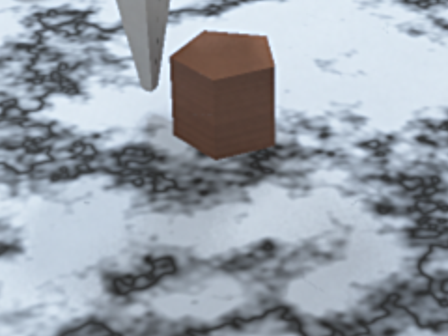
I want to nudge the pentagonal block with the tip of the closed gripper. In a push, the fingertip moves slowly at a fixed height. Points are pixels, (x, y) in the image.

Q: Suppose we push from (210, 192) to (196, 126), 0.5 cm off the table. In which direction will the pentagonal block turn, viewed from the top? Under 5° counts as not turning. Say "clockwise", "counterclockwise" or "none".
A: clockwise
